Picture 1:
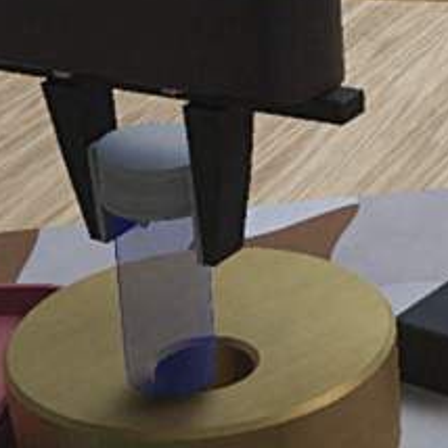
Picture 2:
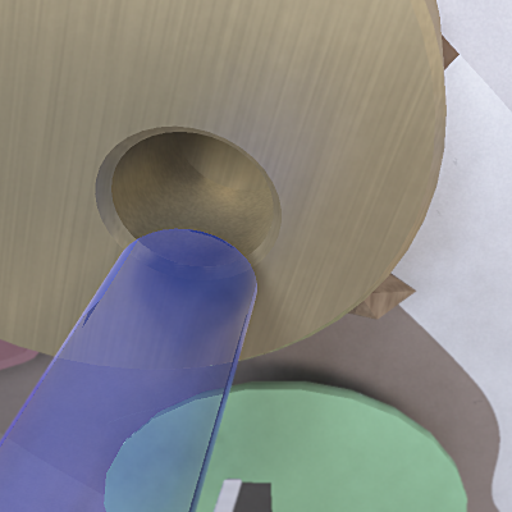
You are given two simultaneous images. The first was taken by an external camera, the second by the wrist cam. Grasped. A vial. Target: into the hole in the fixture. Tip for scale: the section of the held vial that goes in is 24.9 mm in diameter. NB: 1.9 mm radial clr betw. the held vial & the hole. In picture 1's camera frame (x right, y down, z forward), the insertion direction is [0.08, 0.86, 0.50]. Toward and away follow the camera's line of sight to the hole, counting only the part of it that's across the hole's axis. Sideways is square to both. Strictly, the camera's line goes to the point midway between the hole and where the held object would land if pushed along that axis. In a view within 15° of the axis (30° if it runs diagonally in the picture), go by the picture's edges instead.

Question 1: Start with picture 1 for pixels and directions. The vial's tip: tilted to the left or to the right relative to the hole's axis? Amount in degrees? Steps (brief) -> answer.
Tip at (171, 375)
50 mm back along its center line: (160, 212)
If it were straight, that would be at (148, 209)
The difference has a component of 11.0 px to the right
At about 3.87 px/mm, that's 11.0 / 3.87 = 2.8 mm
Its back end leans asin(2.8 / 50) = 3° that way, so its tip points to the left
Final answer: left, 3°

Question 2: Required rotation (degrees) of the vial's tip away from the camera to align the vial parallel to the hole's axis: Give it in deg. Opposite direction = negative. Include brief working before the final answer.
Tip at (171, 375)
50 mm back along its center line: (160, 212)
If it were straight, that would be at (148, 209)
The difference has a component of 4.0 px nearer to the camera
At about 1.52 px/mm, that's 4.0 / 1.52 = 2.6 mm
Its back end leans asin(2.6 / 50) = 3° that way, so its tip points further from the camera
Final answer: -3

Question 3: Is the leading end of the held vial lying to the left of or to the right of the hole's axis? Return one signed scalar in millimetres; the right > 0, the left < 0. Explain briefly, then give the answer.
Tip at (171, 375), hole at (203, 363)
Gap along the axis ≈ 3.2 mm
Pushed straight in, it lands at (172, 385)
Its miss has a component of 33.1 px to the left
Scale that way ≈ 3.58 px/mm
Offset = 33.1 / 3.58 = 9.2 mm
Final answer: -9.2

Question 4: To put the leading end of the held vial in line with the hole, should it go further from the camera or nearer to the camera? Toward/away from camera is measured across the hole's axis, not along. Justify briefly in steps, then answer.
Picture 1: tip at (171, 375), hole at (203, 363)
Picture 2: tip at (188, 281), hole at (189, 208)
Let g be the gap along the axis, d the offset away from picture 1's camera, and s the offset to the right in picture 1
s ≈ -9.2 mm
In picture 1 it looks -2.2 mm out along the axis: 0.88 g + 0.48 d + 0.01 s = -2.2
In picture 2 it looks 7.1 mm across the axis (right is positive): -0.96 d + 0.3 s = 7.1
Solving: g = 3.2 mm, d = -10.3 mm
Final answer: further

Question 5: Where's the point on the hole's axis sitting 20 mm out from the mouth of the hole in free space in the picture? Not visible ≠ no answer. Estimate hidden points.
(195, 300)

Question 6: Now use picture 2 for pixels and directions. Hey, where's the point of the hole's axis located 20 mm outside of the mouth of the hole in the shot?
(139, 281)

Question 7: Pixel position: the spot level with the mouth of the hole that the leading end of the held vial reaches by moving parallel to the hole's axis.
(194, 270)
